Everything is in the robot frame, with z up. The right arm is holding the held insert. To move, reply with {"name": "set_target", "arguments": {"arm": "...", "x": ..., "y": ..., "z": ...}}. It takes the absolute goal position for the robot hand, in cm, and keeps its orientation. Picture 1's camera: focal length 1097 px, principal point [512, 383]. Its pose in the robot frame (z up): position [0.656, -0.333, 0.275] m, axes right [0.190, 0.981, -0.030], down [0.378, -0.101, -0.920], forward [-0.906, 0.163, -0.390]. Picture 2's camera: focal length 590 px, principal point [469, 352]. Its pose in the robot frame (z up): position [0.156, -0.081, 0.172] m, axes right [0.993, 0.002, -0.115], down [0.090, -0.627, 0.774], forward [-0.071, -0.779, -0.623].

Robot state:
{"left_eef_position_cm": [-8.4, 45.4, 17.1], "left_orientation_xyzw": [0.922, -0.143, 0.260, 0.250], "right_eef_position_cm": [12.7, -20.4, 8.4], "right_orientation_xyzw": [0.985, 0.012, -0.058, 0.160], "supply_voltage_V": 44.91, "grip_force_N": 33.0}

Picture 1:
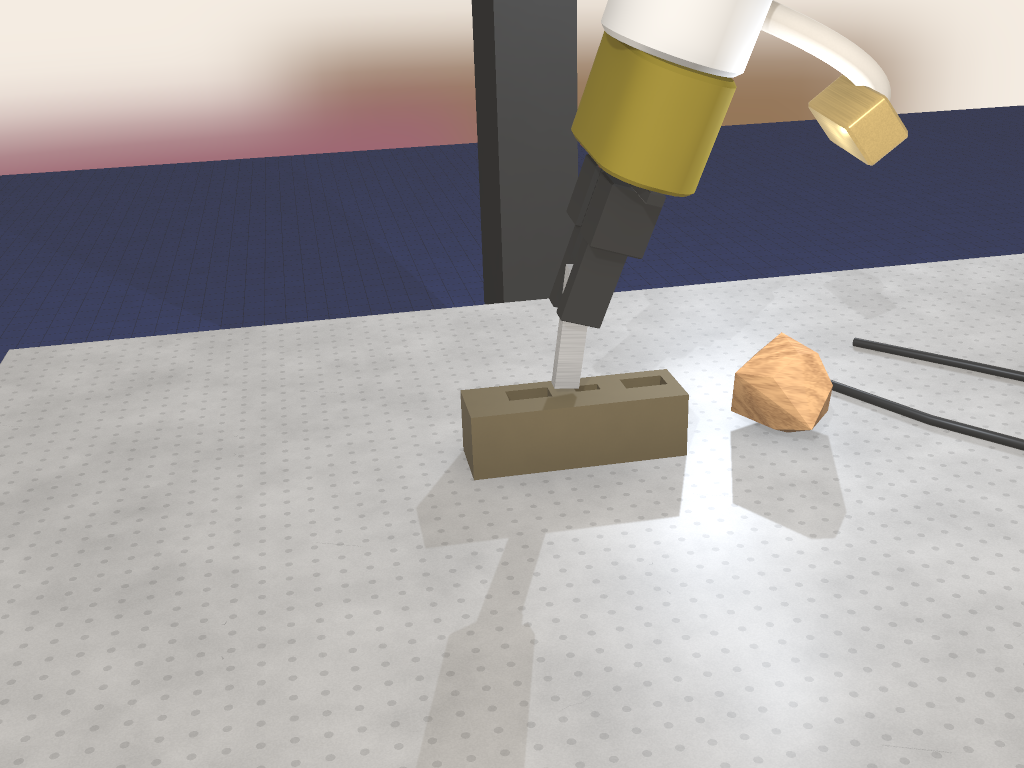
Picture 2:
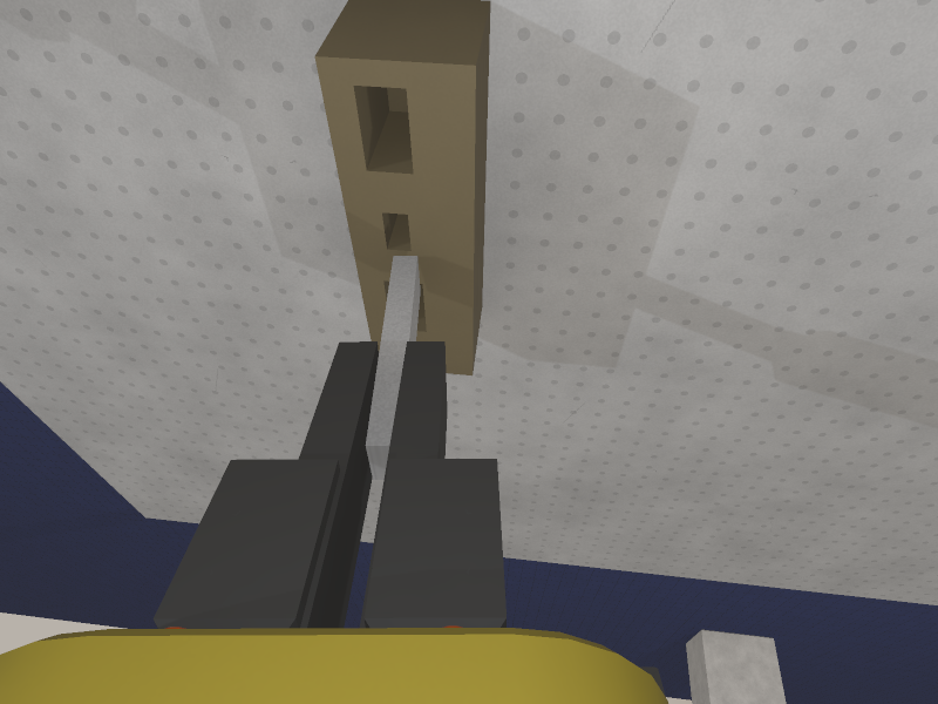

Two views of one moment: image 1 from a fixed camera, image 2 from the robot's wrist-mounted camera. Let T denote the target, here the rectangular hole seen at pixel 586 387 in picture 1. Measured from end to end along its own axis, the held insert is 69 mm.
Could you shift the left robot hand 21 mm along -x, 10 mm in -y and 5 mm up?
{"name": "set_target", "arguments": {"arm": "left", "x": -10.5, "y": 44.4, "z": 17.6}}
